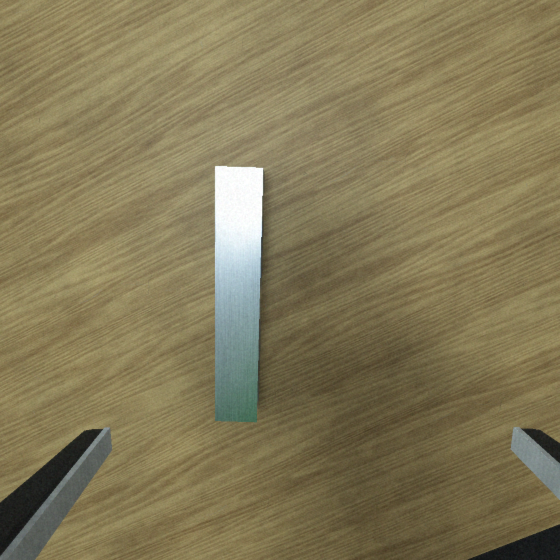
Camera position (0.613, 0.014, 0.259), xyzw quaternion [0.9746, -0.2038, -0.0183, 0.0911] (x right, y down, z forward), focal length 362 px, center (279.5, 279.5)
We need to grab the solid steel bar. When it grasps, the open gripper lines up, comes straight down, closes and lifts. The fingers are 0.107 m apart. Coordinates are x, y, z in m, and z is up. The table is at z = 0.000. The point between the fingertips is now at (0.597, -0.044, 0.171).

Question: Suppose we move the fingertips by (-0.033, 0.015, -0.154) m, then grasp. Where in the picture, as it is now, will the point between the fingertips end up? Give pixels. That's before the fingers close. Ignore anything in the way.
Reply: (239, 299)

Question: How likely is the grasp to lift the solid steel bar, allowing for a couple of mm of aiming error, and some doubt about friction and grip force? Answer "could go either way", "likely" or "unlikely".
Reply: likely

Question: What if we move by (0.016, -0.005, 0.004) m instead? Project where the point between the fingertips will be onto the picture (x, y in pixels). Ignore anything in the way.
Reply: (376, 441)

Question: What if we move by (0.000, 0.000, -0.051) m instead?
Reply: (300, 360)

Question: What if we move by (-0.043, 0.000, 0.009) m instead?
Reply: (156, 520)
